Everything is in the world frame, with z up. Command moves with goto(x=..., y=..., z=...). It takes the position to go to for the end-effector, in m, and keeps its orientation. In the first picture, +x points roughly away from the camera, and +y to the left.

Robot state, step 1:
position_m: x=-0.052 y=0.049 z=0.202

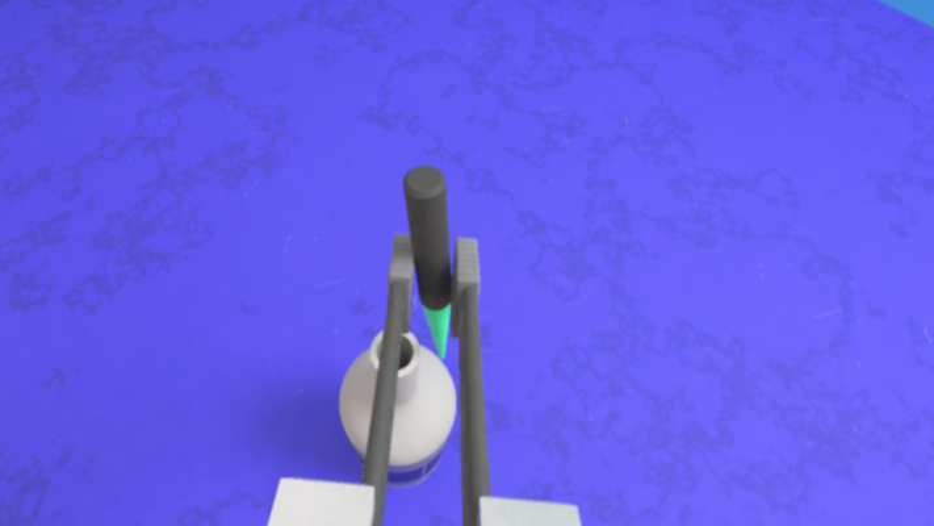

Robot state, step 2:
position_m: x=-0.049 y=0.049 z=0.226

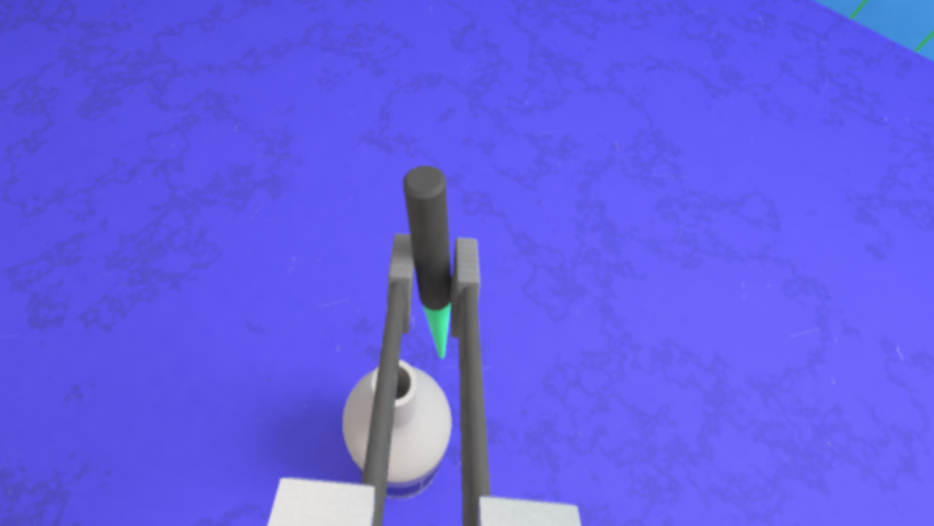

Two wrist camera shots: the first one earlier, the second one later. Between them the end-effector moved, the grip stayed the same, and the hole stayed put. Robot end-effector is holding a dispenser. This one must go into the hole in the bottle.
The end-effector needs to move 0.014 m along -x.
goto(x=-0.063, y=0.049, z=0.226)
